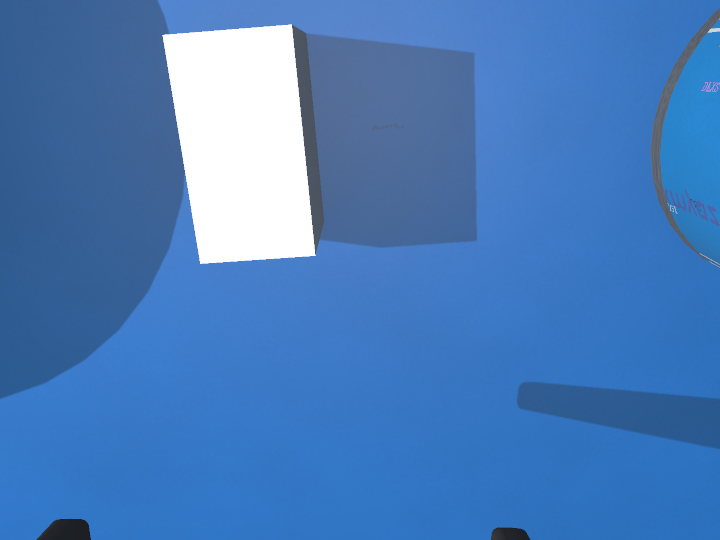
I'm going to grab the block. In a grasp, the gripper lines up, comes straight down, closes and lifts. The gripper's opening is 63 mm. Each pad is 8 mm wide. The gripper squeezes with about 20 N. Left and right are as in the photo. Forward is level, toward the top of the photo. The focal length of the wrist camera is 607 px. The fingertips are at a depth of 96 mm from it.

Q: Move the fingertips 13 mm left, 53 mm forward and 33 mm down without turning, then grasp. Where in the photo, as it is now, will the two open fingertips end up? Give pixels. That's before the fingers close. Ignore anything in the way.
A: (55, 164) and (401, 171)

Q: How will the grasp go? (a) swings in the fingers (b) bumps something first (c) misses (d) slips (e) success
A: c

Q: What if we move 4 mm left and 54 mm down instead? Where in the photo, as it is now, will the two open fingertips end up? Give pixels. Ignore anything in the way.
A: (169, 373) and (430, 378)
